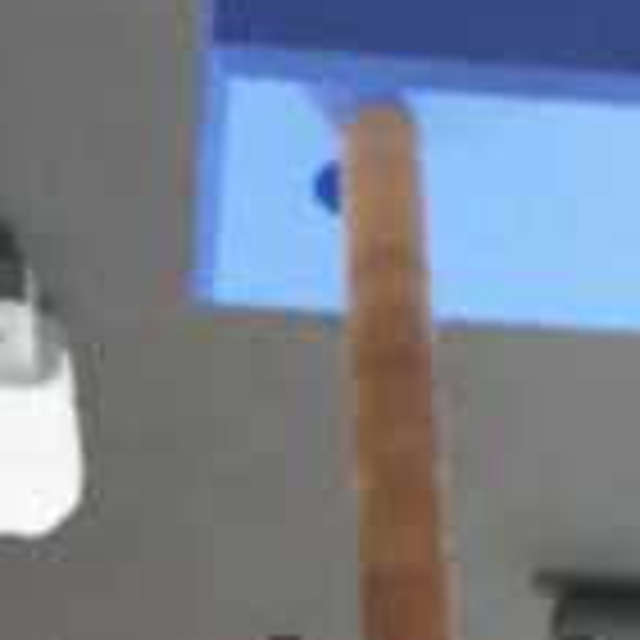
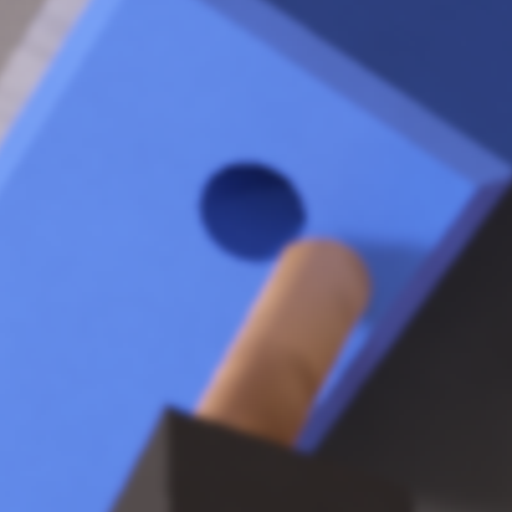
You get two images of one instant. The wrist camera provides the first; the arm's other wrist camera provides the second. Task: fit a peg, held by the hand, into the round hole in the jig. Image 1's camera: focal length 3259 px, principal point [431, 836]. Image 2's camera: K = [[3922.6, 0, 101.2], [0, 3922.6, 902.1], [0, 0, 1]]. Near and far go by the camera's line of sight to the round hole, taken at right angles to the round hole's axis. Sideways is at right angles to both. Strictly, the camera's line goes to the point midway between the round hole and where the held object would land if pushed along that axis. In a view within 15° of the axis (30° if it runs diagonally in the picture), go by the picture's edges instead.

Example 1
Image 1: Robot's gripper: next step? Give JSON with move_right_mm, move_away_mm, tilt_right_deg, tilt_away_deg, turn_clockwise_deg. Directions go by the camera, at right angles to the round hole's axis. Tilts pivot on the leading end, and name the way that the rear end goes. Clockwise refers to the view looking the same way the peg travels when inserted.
{"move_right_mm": -1.2, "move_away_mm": 4.7, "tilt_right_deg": -3, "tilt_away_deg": -1, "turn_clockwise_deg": 0}
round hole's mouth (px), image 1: [358, 188]
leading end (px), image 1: [380, 134]
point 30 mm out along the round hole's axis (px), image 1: [352, 624]
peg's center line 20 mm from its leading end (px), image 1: [396, 424]
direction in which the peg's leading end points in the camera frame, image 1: [-0.05, -0.87, 0.49]
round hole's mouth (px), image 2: [252, 212]
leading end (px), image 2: [324, 281]
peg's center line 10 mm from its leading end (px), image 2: [269, 383]
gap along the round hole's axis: 0 mm
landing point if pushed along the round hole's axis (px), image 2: [325, 278]
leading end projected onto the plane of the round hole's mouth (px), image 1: [380, 131]
